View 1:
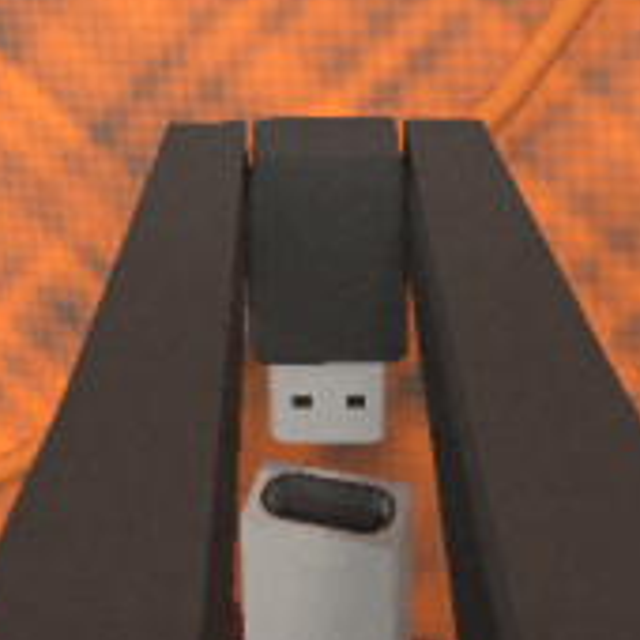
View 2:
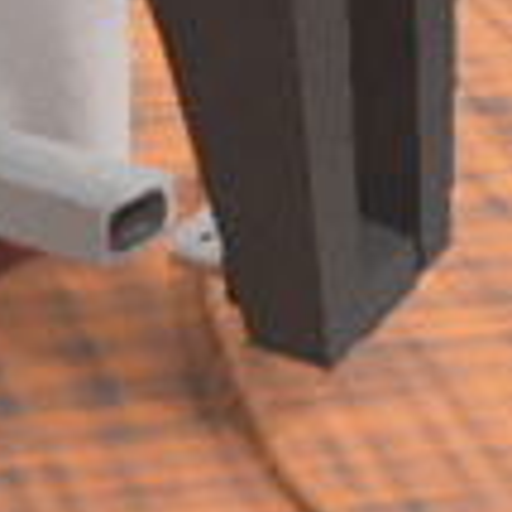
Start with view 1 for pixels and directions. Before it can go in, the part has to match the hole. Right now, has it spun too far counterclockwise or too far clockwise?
counterclockwise
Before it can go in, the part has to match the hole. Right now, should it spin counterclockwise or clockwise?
clockwise
